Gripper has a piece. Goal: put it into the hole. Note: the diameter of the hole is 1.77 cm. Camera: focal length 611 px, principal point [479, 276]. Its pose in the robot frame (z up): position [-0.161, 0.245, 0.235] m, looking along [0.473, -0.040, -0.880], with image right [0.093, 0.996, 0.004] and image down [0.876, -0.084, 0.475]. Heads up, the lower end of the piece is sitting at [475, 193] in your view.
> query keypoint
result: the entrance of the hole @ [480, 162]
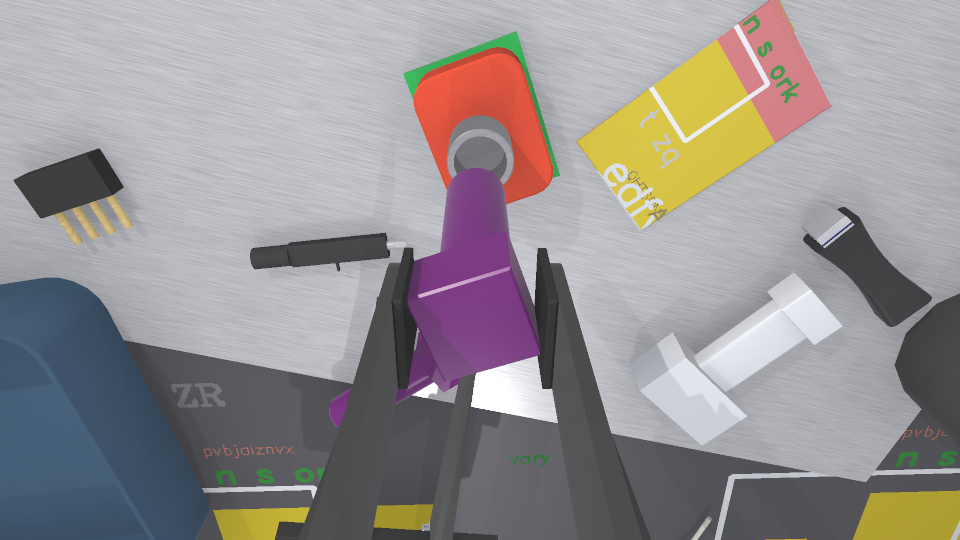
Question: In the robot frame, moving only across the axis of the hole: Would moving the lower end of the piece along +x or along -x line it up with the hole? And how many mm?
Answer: -x, 1.0 mm
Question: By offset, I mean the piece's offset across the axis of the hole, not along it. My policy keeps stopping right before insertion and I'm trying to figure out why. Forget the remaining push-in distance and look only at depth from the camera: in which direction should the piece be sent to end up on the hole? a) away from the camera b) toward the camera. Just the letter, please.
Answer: b
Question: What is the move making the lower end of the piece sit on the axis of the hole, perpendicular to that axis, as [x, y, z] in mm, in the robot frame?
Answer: [-1.0, 1.6, 0.0]
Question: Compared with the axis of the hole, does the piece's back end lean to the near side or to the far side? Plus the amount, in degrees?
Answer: Far side, 1°
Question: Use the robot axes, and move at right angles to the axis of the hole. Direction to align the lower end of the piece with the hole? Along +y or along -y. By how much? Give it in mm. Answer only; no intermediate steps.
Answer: +y, 1.6 mm
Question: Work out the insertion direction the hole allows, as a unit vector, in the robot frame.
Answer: [0.00, 0.00, -1.00]
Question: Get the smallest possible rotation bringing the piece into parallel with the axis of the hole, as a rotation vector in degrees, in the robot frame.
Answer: [0, -1, 0]
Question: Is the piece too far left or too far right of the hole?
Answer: left
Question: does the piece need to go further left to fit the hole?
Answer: no
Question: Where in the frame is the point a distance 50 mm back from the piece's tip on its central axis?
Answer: [475, 276]
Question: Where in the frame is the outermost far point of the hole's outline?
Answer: [480, 187]
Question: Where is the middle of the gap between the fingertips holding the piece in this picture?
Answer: [475, 288]
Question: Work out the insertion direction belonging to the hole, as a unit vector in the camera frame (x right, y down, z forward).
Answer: [0.00, -0.47, 0.88]
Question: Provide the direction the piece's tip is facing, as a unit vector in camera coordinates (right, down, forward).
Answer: [0.00, -0.49, 0.87]
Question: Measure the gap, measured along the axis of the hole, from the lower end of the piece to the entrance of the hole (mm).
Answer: 25.7 mm
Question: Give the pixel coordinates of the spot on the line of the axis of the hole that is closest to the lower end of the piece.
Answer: [480, 189]
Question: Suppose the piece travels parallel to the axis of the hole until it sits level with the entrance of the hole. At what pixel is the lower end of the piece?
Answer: [475, 165]
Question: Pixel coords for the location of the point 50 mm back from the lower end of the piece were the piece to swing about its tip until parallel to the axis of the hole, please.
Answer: [475, 272]
